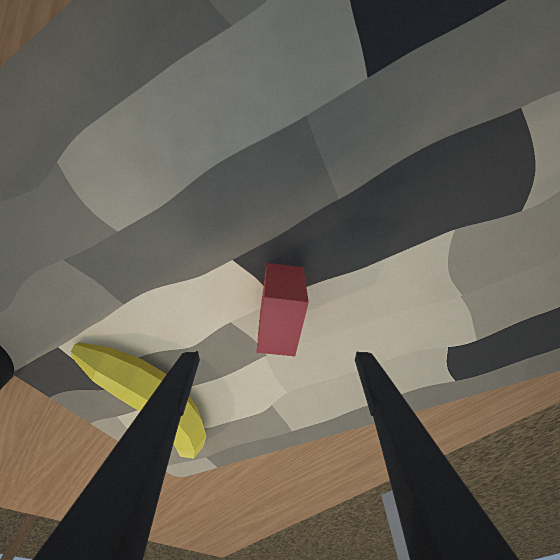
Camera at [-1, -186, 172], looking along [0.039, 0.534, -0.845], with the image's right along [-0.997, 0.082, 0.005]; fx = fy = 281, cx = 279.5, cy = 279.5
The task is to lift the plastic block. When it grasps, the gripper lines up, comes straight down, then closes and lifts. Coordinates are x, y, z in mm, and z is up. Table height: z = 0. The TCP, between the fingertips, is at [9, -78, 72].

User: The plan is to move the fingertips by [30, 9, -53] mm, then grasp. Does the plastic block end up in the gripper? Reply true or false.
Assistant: false

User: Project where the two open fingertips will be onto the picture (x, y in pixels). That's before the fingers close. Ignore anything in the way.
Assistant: [177, 307] and [292, 307]

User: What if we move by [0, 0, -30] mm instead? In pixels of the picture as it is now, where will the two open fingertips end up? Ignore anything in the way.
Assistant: [211, 316] and [343, 316]

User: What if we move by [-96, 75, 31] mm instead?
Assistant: [393, 485] and [538, 485]

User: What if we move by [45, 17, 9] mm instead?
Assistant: [116, 396] and [270, 396]

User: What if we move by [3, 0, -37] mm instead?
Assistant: [208, 309] and [336, 309]

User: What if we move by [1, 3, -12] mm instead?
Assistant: [204, 341] and [348, 342]

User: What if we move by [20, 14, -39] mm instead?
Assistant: [187, 326] and [308, 327]

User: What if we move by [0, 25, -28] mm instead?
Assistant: [218, 349] and [342, 349]

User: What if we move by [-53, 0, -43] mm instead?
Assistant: [298, 298] and [424, 298]
